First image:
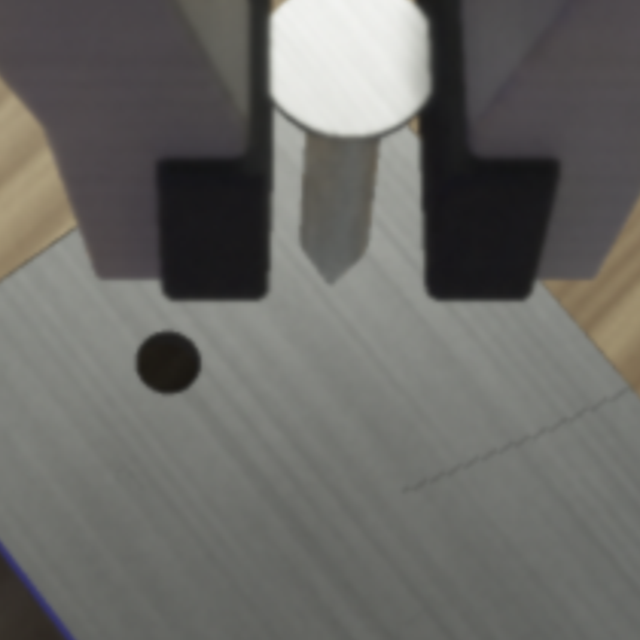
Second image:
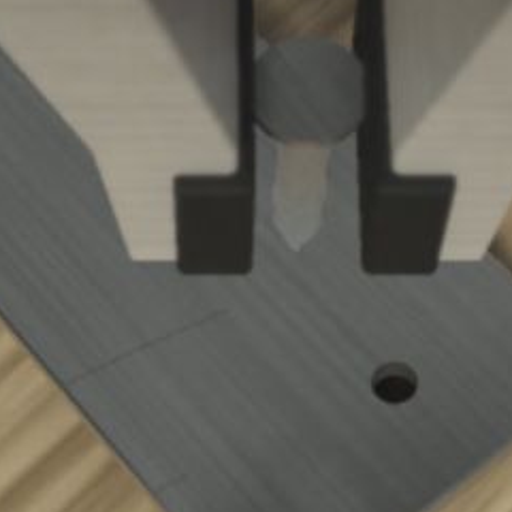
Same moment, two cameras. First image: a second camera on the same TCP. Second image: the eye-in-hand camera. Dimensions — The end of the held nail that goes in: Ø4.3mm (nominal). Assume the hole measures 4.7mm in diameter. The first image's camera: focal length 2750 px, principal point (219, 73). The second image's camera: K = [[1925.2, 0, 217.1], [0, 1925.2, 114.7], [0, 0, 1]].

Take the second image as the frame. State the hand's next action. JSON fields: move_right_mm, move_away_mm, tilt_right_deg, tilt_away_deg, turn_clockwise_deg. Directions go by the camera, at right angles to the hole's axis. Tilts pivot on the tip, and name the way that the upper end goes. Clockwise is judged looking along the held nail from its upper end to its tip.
{"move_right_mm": 8.6, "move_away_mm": -1.9, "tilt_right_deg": -5, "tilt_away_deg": 6, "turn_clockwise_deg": 0}
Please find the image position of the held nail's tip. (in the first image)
(330, 280)
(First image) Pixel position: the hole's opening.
(168, 362)
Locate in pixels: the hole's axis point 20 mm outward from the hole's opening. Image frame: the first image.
(188, 270)
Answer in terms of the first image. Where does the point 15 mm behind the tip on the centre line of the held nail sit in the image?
(339, 173)
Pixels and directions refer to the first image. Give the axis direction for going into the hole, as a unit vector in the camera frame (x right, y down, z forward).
[-0.08, 0.39, 0.92]
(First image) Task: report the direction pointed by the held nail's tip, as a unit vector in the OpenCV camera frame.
[0.00, 0.48, 0.87]
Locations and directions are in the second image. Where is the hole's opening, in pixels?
(394, 382)
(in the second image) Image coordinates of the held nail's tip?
(295, 247)
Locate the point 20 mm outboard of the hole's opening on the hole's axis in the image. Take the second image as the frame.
(392, 282)
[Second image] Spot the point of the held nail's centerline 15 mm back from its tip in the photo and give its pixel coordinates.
(301, 171)
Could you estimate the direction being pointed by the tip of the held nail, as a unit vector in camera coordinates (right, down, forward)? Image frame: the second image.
[0.00, 0.48, 0.87]
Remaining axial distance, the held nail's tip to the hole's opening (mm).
23.9 mm
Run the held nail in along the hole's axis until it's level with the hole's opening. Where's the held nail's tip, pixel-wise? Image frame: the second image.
(307, 369)
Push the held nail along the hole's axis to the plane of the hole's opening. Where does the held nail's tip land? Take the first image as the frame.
(289, 390)
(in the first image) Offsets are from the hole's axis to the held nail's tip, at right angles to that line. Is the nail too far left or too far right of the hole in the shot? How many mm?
Right, 8.8 mm
